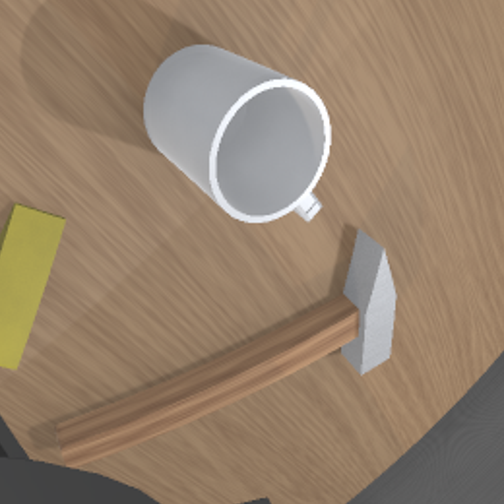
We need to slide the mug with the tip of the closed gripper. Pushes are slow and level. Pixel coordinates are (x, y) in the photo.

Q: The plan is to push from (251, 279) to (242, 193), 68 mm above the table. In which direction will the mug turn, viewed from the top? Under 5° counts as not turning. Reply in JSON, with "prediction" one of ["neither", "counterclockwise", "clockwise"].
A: {"prediction": "clockwise"}
